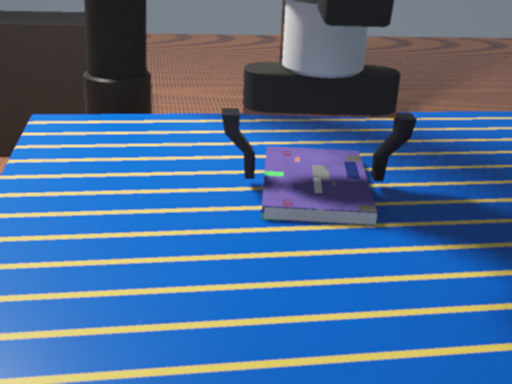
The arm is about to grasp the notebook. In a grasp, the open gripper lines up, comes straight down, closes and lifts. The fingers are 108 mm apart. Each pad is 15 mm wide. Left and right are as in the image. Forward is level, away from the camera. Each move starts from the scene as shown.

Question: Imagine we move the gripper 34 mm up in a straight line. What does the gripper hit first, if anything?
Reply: Nothing

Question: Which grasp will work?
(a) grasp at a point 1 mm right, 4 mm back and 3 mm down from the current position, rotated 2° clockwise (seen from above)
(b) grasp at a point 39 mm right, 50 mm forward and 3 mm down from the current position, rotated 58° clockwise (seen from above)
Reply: (a)

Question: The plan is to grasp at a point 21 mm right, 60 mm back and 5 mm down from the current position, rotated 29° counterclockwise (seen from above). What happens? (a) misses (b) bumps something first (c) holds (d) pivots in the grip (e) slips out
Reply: e

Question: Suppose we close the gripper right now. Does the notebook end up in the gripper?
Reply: Yes.

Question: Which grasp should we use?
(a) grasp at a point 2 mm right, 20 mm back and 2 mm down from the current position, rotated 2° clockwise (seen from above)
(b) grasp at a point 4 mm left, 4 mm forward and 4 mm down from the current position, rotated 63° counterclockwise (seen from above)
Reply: (a)

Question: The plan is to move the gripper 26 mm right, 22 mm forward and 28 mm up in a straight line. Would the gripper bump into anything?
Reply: No.

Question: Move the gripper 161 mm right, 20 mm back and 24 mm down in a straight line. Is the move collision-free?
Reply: No.

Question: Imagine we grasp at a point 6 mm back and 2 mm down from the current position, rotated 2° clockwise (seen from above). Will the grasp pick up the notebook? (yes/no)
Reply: yes

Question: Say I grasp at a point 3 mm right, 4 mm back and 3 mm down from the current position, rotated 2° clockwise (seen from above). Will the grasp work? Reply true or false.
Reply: true

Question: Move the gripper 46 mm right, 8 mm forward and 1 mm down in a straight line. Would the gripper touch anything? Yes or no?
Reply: Yes

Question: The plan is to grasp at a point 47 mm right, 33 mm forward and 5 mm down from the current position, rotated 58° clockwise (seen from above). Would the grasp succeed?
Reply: No

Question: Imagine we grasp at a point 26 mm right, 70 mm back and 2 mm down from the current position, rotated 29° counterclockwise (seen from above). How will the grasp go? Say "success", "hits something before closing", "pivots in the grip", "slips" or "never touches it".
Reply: slips

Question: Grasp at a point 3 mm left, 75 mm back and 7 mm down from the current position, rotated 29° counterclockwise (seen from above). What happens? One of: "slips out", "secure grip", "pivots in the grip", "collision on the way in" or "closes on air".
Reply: collision on the way in
